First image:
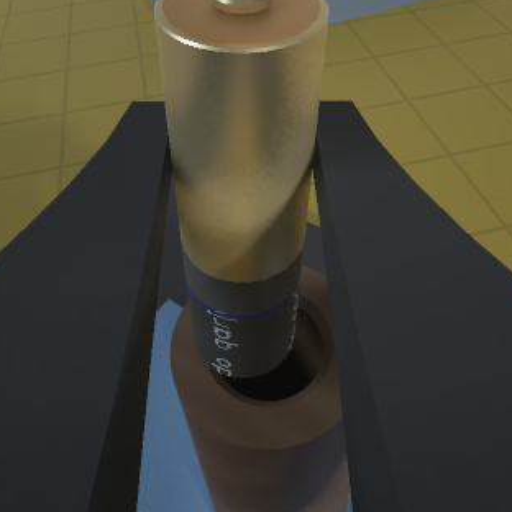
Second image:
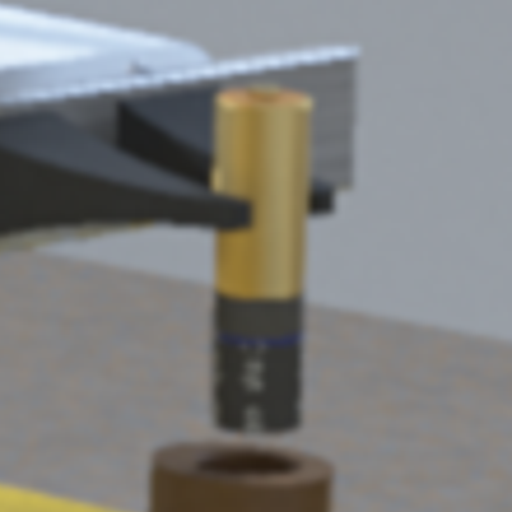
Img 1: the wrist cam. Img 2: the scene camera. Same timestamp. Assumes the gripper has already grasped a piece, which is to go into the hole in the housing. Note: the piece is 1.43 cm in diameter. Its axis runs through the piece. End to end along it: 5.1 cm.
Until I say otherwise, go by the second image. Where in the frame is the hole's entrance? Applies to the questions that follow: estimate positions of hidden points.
(243, 461)
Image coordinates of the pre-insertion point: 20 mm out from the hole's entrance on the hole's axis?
(252, 333)
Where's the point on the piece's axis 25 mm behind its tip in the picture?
(259, 264)
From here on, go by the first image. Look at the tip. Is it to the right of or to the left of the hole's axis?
left
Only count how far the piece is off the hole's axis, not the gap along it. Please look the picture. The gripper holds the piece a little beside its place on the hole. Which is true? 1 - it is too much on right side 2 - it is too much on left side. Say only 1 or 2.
2
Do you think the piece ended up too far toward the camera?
Yes
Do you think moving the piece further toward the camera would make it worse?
Yes
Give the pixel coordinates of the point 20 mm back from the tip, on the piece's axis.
(243, 237)
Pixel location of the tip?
(243, 328)
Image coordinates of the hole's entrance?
(268, 341)
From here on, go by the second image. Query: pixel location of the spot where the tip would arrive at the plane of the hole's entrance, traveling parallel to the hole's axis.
(253, 458)
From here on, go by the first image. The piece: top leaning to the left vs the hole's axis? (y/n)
no
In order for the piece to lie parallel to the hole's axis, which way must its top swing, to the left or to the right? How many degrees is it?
4° left
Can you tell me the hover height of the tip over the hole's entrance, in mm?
5.3
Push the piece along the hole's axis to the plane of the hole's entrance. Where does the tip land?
(246, 348)
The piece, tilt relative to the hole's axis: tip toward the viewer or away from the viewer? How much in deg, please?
0°
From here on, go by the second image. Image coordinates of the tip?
(256, 425)
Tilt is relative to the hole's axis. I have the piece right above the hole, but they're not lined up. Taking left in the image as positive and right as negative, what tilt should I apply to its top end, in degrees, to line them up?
-3°
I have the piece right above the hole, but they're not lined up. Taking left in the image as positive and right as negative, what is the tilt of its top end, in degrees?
3°
